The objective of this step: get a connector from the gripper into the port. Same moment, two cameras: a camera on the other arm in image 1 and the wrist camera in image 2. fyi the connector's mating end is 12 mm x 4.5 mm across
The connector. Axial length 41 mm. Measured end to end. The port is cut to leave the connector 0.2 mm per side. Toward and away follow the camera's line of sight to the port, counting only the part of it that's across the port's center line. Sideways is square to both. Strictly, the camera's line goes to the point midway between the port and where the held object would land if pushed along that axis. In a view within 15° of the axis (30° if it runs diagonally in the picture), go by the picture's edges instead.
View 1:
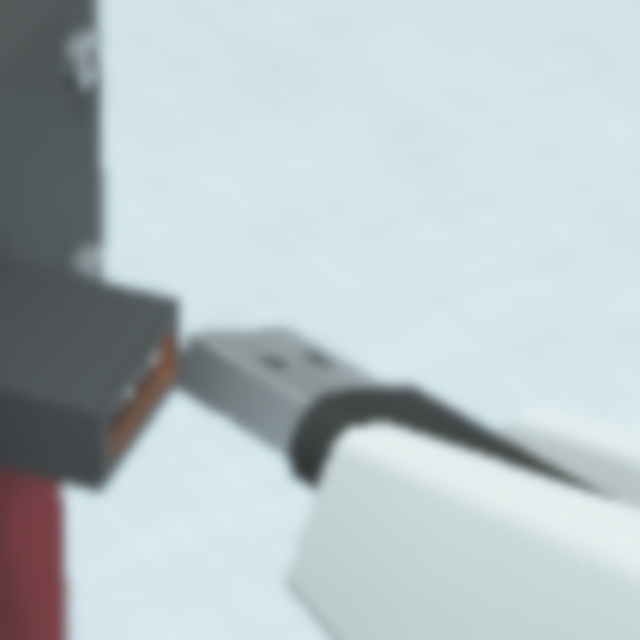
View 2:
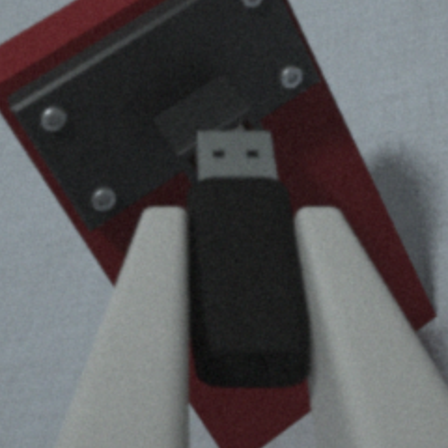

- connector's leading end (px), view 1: (228, 354)
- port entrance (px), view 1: (143, 395)
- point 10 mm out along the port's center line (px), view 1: (267, 427)
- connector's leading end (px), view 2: (233, 141)
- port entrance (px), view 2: (224, 148)
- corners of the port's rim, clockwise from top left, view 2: (188, 157), (248, 118), (258, 139), (200, 178)
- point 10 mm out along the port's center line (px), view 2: (246, 177)
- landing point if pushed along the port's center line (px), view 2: (219, 124)
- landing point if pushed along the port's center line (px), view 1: (150, 335)
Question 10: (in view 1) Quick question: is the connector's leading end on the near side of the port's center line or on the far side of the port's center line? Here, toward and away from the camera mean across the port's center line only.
near side
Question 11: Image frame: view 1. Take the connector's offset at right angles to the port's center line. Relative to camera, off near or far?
Near
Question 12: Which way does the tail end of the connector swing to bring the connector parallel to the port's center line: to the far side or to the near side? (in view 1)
far side
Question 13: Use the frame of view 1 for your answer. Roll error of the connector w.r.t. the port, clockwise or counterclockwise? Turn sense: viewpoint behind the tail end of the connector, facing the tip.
clockwise
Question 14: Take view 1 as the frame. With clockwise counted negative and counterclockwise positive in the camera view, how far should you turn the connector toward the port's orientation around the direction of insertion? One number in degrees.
+25°
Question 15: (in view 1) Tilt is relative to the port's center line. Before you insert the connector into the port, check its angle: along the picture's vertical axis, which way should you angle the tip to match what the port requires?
Down
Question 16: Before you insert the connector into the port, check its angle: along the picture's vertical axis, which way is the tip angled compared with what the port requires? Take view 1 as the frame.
Up
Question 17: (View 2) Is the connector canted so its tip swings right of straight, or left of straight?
Right
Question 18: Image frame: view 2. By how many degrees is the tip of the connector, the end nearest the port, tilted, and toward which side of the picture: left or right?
22° to the right
